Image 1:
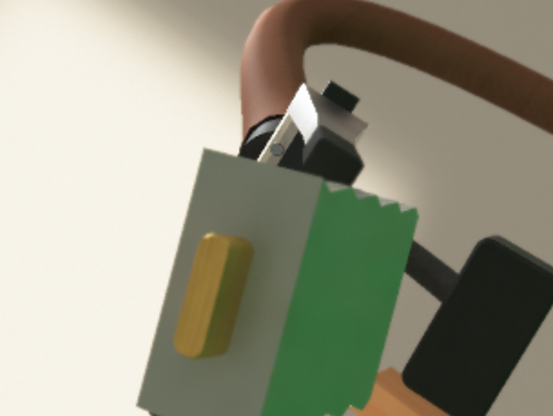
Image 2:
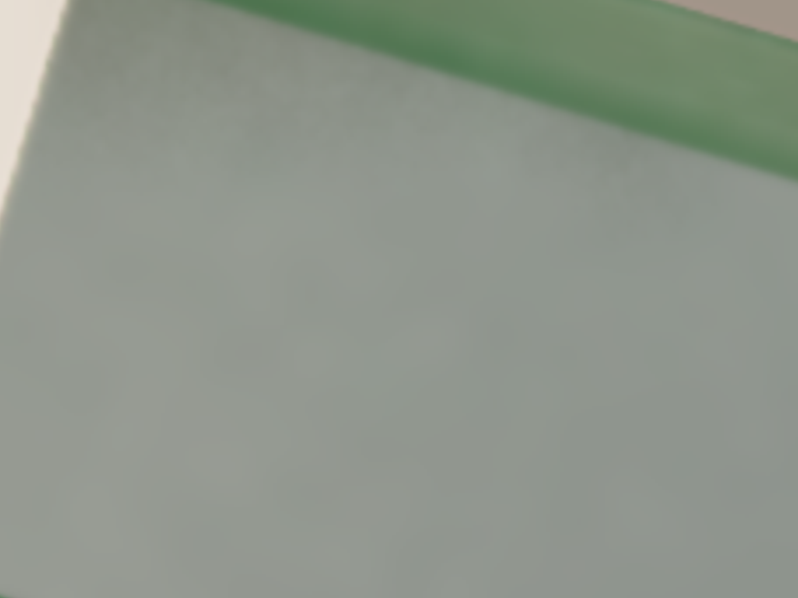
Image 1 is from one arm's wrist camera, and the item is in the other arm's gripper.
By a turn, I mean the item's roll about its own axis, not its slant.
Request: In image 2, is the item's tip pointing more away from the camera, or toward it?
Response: away
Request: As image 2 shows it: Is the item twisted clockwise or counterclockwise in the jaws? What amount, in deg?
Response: clockwise, 19°
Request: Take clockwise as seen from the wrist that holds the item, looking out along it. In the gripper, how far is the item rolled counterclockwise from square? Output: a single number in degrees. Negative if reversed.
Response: -19
